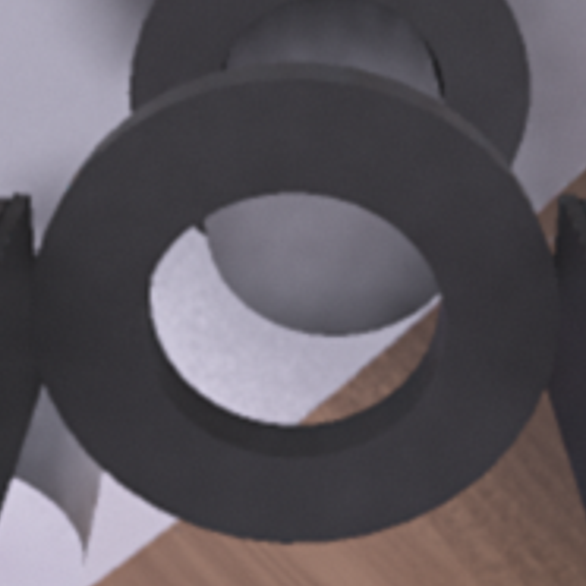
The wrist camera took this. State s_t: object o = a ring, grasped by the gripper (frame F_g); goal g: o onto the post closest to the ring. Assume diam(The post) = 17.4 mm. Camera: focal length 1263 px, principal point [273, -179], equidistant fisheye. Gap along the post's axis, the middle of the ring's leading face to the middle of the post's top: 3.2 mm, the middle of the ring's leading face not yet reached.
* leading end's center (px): [295, 302]
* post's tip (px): [338, 228]
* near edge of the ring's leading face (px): [287, 60]
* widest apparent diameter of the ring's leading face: 503 px
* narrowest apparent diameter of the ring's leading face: 445 px
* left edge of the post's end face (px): [205, 231]
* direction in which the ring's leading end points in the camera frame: [0.04, -0.06, 1.00]

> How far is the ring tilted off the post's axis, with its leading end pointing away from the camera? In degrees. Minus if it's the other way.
6.9

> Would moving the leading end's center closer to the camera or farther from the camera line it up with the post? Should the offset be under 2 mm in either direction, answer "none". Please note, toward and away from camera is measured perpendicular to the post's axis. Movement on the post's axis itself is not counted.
closer

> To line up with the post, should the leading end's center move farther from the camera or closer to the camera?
closer
